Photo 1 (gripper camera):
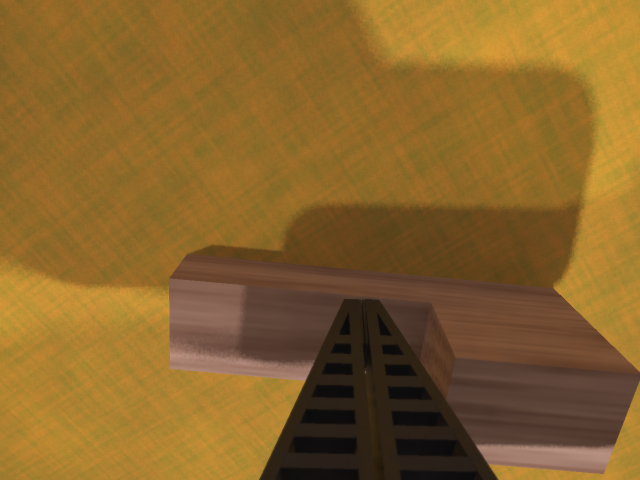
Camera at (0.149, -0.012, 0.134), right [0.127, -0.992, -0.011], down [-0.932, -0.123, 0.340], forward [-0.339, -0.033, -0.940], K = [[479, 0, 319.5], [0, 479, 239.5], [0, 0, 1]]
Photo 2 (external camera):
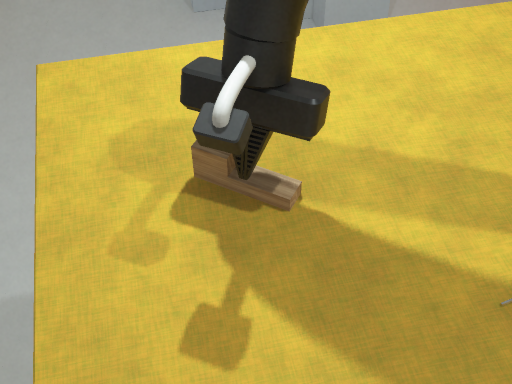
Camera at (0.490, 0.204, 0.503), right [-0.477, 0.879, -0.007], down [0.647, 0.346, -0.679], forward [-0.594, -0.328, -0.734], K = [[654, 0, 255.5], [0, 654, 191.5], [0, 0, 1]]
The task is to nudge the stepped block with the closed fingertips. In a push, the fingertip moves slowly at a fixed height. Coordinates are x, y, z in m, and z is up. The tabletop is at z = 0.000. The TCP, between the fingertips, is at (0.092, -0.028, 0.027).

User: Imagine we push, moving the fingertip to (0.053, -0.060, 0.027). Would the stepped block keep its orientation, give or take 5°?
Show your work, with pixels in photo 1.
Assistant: The push goes from (360, 311) to (450, 446).
In photo 1, it goes mostly down.
The center of mass is at (414, 345). Projected to the push's height, it's at (421, 366).
The push's line passes left of the center of mass.
Pushing down, left of the center of mass, turns it counterclockwise.
Answer: No.

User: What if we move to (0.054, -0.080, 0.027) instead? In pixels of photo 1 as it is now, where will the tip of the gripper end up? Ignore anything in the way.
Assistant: (520, 451)

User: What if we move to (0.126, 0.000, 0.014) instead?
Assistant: (265, 154)

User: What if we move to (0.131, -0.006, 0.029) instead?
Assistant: (286, 145)
